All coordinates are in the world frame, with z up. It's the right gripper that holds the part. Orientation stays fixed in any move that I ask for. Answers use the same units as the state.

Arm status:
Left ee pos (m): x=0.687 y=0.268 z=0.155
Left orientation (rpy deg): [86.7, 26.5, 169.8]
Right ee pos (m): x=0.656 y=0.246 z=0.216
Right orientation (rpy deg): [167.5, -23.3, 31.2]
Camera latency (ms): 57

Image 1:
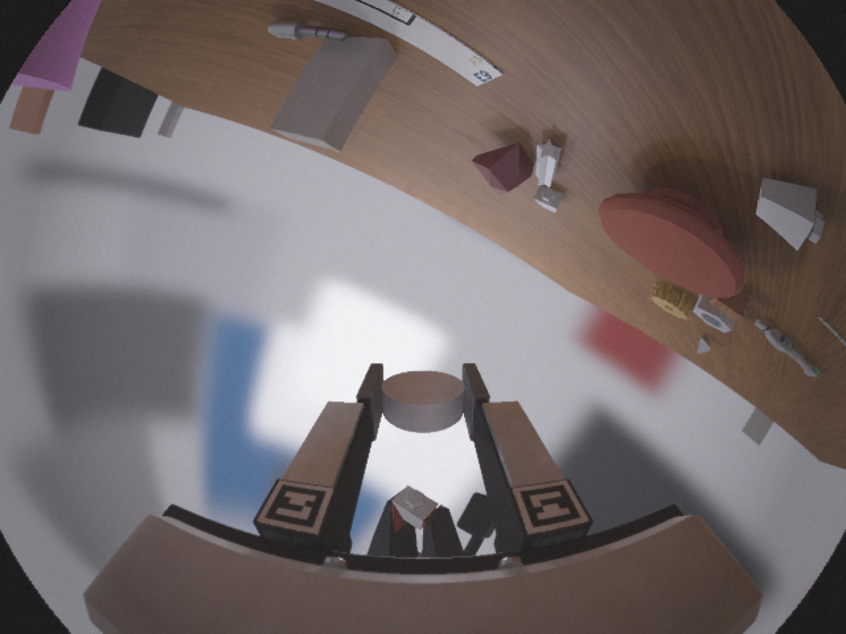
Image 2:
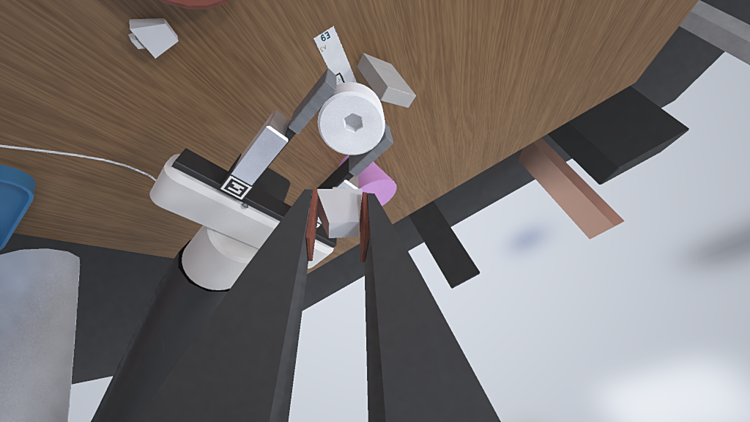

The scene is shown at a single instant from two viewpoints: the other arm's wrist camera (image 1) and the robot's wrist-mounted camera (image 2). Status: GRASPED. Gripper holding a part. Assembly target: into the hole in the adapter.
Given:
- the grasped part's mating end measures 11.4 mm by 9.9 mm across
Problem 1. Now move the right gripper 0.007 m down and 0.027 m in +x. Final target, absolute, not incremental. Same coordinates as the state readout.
x=0.683 y=0.246 z=0.209
